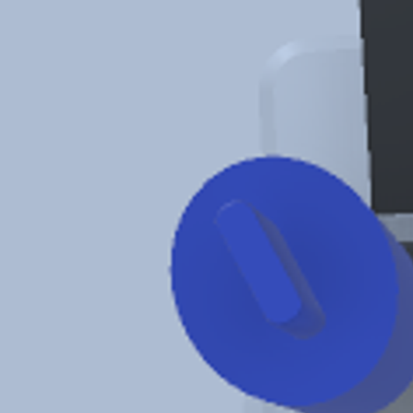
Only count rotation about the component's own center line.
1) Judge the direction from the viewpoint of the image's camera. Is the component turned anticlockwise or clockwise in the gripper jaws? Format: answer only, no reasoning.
Anticlockwise
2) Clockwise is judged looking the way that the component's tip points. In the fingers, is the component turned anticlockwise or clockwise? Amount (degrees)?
25 degrees clockwise
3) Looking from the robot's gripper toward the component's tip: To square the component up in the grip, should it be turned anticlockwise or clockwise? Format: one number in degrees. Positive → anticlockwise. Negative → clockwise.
25
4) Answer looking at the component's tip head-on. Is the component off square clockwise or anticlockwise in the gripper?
Anticlockwise
